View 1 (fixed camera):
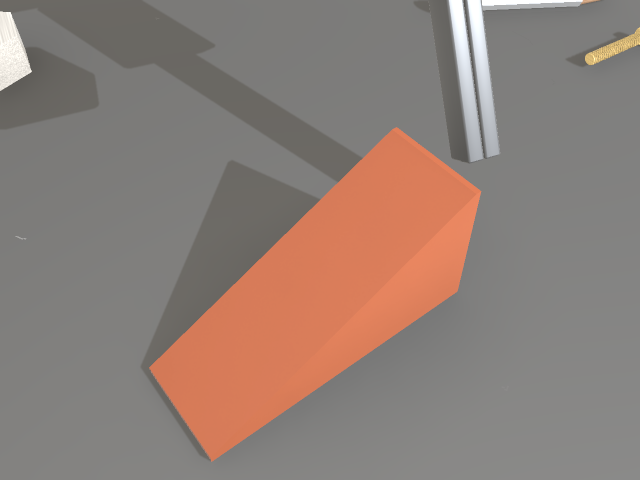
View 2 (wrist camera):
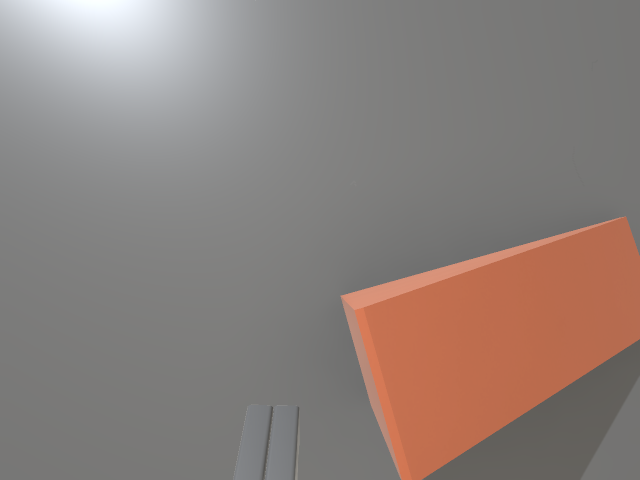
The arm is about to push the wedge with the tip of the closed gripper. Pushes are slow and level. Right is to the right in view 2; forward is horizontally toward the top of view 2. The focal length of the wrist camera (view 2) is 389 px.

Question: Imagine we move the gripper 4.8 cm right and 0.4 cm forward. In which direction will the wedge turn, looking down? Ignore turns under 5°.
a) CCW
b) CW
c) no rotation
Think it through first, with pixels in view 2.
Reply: The push goes from [274, 421] to [465, 405].
In view 2, it goes mostly right.
The center of mass is at [476, 328]. Projected to the push's height, it's at [500, 337].
The push's line passes below the center of mass.
Pushing right, below the center of mass, turns it counterclockwise.
Answer: a
